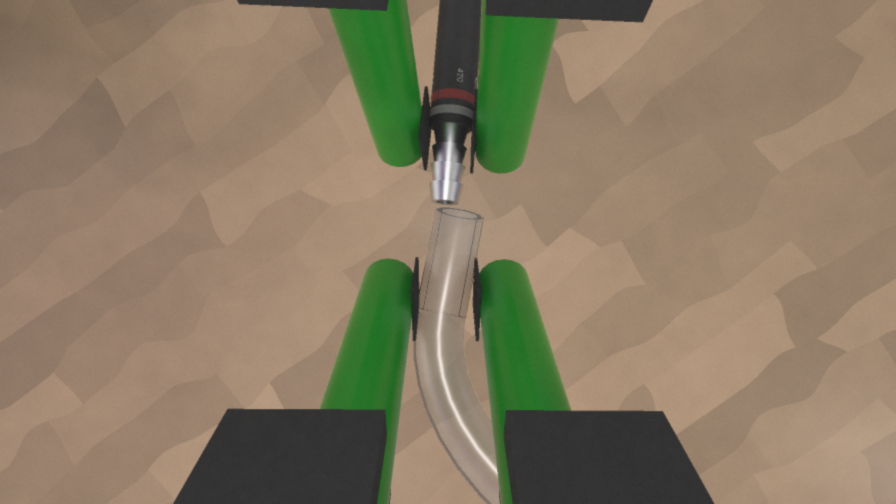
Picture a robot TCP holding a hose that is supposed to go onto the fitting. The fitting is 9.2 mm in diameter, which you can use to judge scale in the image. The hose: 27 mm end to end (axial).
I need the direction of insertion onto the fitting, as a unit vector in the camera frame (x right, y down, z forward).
[0.08, -0.99, 0.10]
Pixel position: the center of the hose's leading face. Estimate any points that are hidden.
x=459, y=213
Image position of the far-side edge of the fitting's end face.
x=444, y=205
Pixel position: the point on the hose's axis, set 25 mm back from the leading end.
x=442, y=306
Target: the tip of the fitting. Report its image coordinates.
x=444, y=202
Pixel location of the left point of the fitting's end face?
x=431, y=201
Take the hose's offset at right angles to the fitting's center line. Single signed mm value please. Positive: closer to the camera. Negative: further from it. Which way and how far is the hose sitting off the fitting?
-2.8
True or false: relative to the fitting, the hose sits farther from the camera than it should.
True
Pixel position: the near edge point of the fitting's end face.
x=444, y=199
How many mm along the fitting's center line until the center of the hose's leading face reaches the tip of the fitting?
2.2 mm
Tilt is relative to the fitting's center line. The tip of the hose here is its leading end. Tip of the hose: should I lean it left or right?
Left.
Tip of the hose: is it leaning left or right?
Right.
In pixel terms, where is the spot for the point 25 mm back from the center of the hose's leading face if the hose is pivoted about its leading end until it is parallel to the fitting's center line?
x=452, y=308
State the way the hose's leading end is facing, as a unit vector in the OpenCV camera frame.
[0.19, -0.98, 0.10]
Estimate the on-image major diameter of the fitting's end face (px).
28 px
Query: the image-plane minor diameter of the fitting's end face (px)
6 px
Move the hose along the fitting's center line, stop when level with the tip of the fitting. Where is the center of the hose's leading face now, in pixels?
x=460, y=205
